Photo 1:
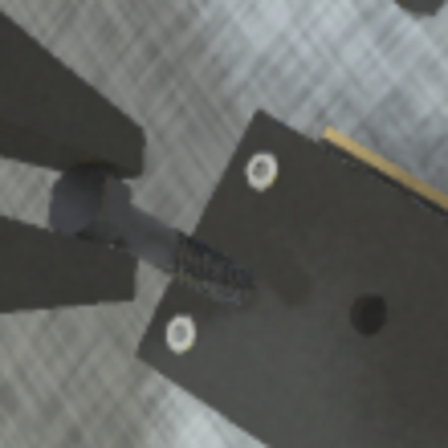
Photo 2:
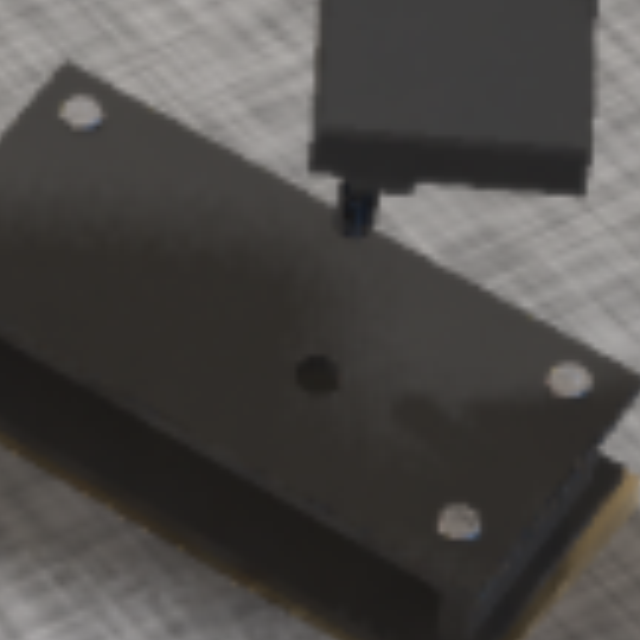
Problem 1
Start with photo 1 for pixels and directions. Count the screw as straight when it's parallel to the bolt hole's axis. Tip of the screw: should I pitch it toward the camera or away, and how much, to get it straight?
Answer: Away, 2°

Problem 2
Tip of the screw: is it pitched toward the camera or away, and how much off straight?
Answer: Toward, 2°

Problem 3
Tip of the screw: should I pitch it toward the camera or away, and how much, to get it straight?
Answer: Away, 2°

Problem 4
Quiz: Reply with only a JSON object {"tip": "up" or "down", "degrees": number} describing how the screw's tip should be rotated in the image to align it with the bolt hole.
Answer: {"tip": "up", "degrees": 8}

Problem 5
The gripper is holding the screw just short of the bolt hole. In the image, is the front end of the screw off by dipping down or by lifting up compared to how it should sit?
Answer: down

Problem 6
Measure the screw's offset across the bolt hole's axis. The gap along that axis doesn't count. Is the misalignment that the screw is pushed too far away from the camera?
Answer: Yes

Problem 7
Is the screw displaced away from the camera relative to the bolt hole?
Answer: Yes
